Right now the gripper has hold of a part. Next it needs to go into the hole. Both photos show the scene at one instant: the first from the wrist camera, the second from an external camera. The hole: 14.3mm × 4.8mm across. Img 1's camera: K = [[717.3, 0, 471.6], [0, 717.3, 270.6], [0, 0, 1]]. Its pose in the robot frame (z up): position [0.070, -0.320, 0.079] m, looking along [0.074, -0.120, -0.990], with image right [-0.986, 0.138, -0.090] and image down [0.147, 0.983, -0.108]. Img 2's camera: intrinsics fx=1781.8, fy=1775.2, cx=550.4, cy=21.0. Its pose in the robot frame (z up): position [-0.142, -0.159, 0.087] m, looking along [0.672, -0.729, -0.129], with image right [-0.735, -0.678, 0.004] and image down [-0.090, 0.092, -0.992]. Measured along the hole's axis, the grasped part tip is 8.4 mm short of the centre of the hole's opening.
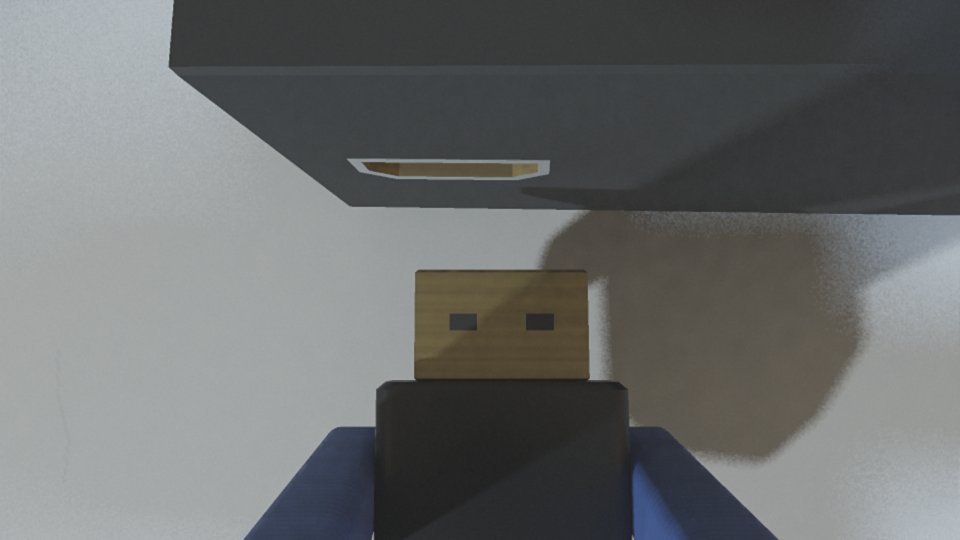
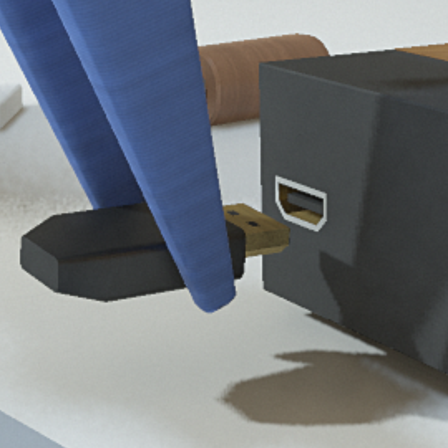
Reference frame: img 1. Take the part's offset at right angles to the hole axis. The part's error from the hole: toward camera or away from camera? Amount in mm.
Away from camera, 1.4 mm.
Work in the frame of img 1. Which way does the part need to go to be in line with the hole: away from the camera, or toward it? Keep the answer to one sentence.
It needs to go toward the camera.
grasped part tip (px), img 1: (500,272)
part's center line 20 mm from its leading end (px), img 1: (501,518)
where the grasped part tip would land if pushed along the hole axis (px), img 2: (314,221)
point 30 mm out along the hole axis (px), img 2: (123,232)
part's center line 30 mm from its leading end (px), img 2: (84,256)
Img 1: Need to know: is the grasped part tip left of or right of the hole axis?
right
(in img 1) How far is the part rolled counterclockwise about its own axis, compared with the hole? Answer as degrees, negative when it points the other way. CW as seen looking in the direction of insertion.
-5
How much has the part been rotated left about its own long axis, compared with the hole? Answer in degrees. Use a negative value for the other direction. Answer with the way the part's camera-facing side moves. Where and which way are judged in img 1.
-5
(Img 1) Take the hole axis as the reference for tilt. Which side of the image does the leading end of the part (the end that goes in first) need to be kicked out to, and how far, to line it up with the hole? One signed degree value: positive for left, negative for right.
-2°
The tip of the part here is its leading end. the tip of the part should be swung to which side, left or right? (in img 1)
right
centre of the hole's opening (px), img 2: (300,204)
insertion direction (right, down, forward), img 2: [0.79, -0.08, 0.60]
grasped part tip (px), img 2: (266,228)
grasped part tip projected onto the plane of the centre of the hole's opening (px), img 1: (503,175)
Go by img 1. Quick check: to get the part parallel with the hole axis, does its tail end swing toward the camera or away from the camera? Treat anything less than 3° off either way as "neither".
neither
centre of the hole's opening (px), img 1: (451,169)
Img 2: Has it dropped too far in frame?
Yes
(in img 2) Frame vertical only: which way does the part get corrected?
Toward the top
